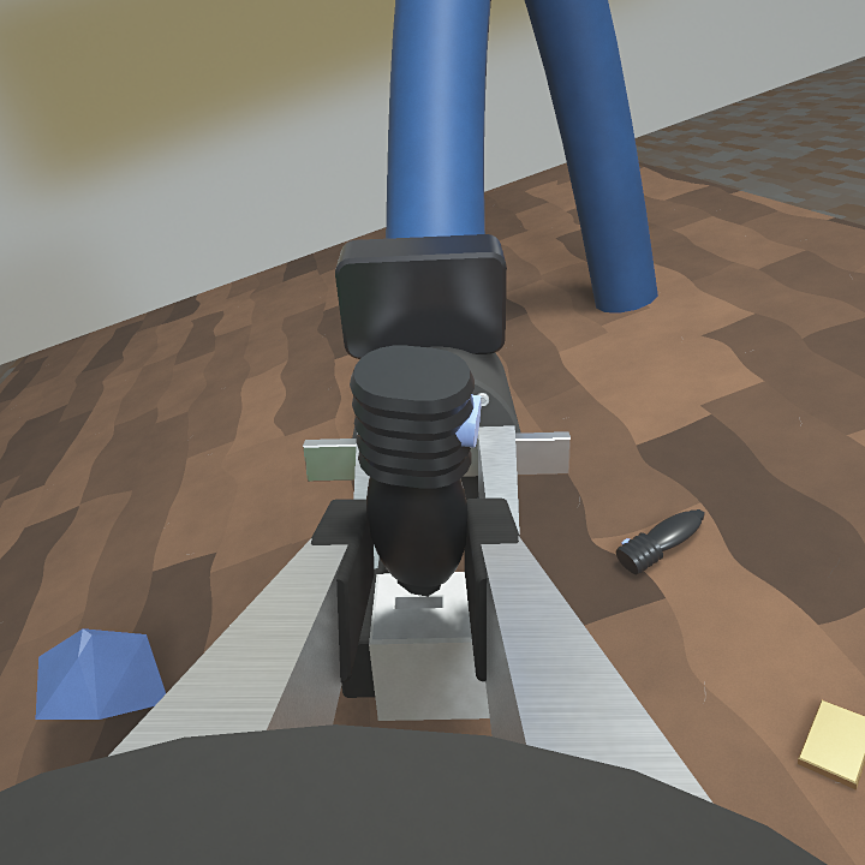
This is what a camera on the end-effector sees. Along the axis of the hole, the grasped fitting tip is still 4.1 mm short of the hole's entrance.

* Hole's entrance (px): (418,601)
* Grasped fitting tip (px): (420,593)
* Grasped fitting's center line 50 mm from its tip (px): (413,415)
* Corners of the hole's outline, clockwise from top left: (395,596), (442,595), (442,607), (394,608)
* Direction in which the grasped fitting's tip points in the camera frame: [0.01, 0.75, 0.66]
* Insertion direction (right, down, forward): [0.04, 0.86, 0.51]
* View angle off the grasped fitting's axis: 35 deg
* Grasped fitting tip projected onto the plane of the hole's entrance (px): (420,607)
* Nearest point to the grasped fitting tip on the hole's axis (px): (417,587)
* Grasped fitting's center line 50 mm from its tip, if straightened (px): (406,385)
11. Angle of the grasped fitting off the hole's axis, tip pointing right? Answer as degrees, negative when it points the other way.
-1
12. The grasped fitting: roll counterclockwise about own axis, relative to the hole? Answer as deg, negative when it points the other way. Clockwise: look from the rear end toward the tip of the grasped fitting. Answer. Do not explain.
-11
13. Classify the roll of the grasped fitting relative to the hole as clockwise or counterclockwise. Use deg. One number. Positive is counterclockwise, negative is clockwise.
-11
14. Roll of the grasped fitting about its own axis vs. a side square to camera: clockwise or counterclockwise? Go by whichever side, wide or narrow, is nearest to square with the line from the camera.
Clockwise
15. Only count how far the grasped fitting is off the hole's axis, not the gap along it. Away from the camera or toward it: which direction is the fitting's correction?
Away from the camera.
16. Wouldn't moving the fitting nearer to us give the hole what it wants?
No
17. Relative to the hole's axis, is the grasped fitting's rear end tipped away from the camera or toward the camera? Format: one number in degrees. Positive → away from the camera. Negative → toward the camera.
-11
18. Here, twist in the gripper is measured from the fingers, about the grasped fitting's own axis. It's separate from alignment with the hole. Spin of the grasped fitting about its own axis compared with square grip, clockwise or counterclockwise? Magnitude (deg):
Clockwise, 11 deg
